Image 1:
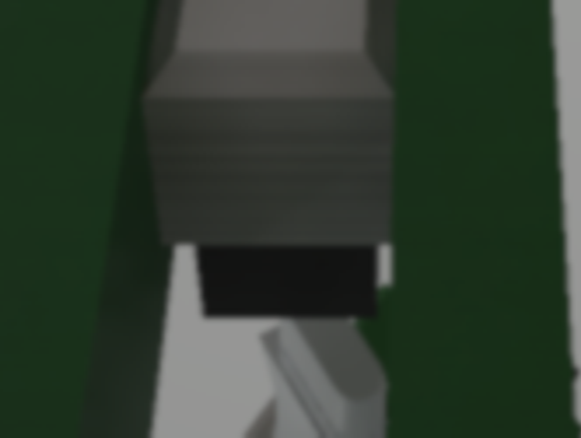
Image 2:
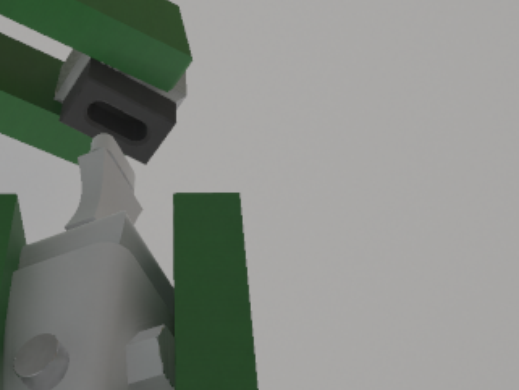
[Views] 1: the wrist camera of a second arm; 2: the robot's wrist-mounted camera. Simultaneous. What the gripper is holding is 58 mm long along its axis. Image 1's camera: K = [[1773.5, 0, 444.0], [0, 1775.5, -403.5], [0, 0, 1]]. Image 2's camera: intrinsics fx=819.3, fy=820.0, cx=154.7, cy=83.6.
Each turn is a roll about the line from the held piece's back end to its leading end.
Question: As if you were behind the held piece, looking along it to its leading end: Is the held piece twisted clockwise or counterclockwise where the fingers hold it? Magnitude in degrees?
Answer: 25° counterclockwise

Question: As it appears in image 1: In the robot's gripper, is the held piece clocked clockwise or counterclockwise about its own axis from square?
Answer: clockwise

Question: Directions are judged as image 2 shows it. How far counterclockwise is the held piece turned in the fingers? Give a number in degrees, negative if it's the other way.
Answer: +25

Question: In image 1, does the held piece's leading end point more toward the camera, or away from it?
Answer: toward

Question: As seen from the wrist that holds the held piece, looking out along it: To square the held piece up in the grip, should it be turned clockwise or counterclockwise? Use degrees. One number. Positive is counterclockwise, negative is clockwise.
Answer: -25
